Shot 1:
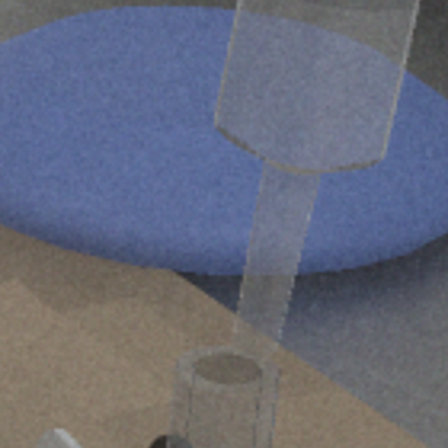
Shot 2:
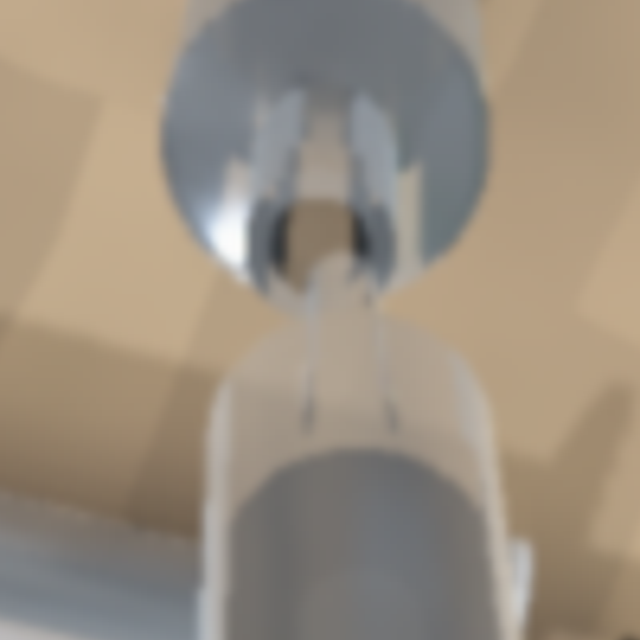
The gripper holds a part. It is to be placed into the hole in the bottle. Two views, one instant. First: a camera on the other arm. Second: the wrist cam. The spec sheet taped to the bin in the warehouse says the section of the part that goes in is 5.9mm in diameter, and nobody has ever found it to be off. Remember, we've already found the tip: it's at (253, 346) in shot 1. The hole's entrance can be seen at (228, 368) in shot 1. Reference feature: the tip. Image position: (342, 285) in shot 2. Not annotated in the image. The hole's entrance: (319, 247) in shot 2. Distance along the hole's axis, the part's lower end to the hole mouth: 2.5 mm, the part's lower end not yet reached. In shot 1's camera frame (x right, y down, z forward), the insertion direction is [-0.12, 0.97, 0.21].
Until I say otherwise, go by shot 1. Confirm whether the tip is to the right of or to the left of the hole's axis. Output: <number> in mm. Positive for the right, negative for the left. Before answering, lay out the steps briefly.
Tip at (253, 346), hole at (228, 368)
Gap along the axis ≈ 2.5 mm
Pushed straight in, it lands at (251, 368)
Its miss has a component of 23.2 px to the right
Scale that way ≈ 9.65 px/mm
Offset = 23.2 / 9.65 = 2.4 mm
Answer: 2.4
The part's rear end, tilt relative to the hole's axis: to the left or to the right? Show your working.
Tip at (253, 346)
30 mm back along its center line: (312, 77)
If it were straight, that would be at (285, 72)
The difference has a component of 27.3 px to the right
At about 9.92 px/mm, that's 27.3 / 9.92 = 2.8 mm
Its rear end leans asin(2.8 / 30) = 5° that way, so its tip points to the left
Answer: Right
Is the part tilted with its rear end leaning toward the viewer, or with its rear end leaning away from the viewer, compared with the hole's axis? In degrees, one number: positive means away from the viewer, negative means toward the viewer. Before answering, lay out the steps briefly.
Tip at (253, 346)
30 mm back along its center line: (312, 77)
If it were straight, that would be at (285, 72)
The difference has a component of 1.3 px toward the viewer
At about 3.14 px/mm, that's 1.3 / 3.14 = 0.4 mm
Its rear end leans asin(0.4 / 30) = 1° that way, so its tip points away from the viewer
Answer: -1
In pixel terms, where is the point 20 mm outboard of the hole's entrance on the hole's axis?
(248, 187)
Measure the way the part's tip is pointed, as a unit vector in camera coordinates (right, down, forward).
[-0.22, 0.95, 0.21]
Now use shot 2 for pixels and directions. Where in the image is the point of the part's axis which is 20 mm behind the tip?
(349, 415)
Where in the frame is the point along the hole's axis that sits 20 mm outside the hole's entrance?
(313, 348)
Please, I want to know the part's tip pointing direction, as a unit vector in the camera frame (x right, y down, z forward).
[-0.03, -0.60, 0.80]
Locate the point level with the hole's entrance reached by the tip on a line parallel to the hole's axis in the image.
(343, 273)
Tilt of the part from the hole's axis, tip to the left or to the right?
Left
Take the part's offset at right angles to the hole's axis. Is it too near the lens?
No
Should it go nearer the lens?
Yes
